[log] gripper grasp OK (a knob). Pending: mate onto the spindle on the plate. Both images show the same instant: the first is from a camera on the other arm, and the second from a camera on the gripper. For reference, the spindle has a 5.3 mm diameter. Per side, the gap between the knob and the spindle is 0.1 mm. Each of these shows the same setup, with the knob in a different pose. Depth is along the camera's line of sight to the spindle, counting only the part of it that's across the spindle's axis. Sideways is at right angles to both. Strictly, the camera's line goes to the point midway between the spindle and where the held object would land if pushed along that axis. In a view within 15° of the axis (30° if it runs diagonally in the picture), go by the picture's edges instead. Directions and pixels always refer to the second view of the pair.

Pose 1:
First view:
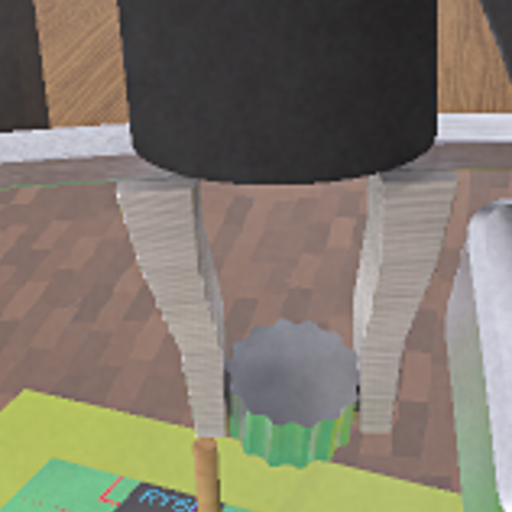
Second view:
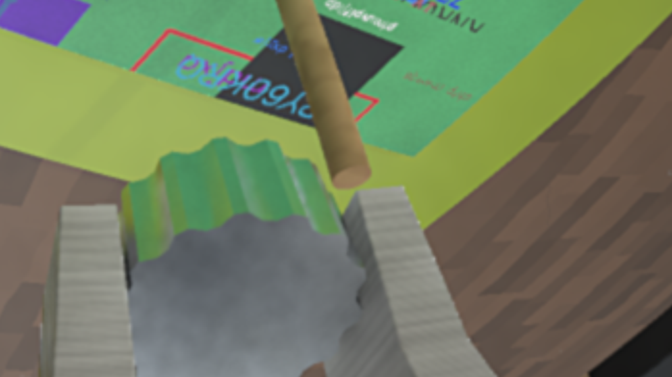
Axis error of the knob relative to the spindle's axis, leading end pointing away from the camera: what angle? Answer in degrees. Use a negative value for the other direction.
21
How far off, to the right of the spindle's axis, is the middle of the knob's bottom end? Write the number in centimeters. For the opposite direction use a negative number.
-1.7
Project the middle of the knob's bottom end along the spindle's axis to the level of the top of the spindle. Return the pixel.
(212, 192)
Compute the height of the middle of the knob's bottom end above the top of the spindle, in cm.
0.6 cm

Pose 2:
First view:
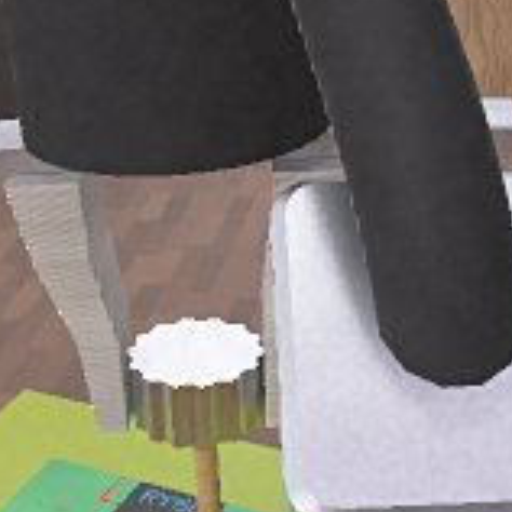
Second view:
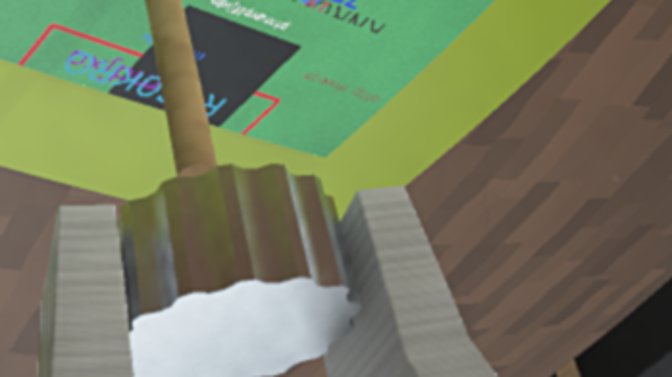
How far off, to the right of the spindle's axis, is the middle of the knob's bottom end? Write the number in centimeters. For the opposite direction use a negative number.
0.1
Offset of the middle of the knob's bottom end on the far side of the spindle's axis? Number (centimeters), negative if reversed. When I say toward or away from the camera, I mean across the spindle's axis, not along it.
-0.2
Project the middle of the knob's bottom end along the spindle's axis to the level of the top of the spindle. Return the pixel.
(206, 166)
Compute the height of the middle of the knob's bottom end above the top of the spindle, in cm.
1.0 cm

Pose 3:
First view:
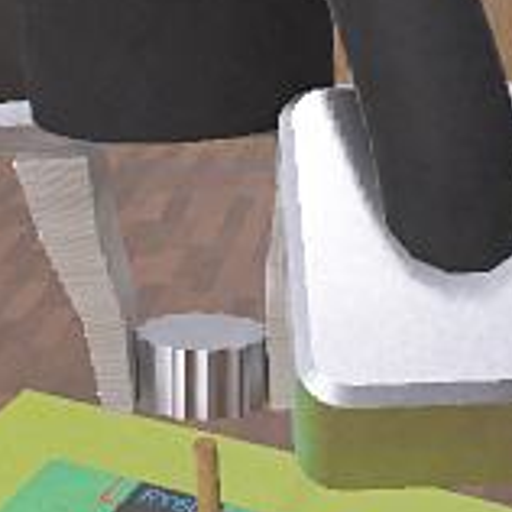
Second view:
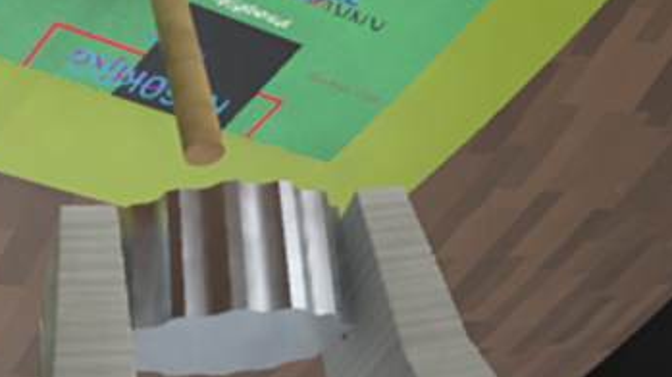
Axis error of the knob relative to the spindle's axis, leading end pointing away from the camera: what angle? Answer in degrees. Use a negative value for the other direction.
-11
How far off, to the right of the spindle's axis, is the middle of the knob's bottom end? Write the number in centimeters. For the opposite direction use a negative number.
0.0
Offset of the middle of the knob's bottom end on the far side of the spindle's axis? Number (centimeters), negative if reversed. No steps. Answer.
0.0
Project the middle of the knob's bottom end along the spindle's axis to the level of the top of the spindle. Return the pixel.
(204, 153)
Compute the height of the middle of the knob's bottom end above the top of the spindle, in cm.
1.2 cm

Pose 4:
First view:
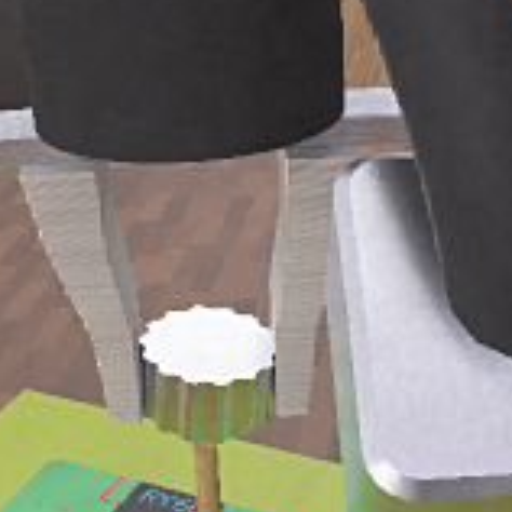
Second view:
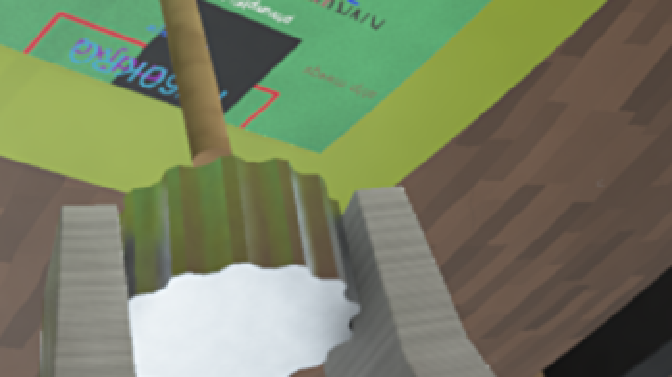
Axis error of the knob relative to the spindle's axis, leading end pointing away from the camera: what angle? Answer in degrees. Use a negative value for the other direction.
6
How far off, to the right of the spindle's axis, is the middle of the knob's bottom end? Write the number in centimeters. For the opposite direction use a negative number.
0.0
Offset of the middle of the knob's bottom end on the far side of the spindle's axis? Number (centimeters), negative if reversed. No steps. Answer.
-0.1
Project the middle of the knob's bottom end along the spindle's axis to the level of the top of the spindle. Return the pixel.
(207, 154)
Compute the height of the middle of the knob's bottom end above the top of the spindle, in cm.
1.2 cm

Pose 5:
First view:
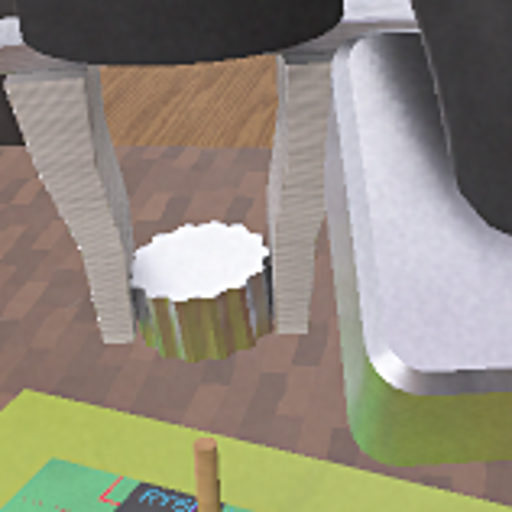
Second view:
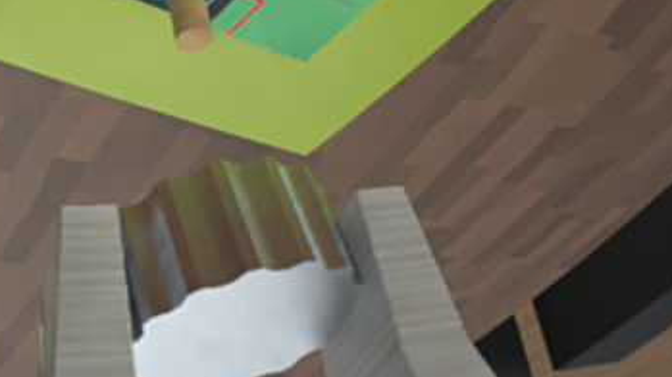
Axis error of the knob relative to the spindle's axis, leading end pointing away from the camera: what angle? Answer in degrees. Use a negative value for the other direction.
4
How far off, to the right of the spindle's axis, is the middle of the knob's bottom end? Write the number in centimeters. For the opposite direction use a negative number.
-0.2
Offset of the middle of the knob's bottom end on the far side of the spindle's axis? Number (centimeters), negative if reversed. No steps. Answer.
-0.1
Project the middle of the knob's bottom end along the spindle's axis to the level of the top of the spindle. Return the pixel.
(176, 39)
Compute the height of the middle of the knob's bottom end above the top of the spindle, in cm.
3.0 cm
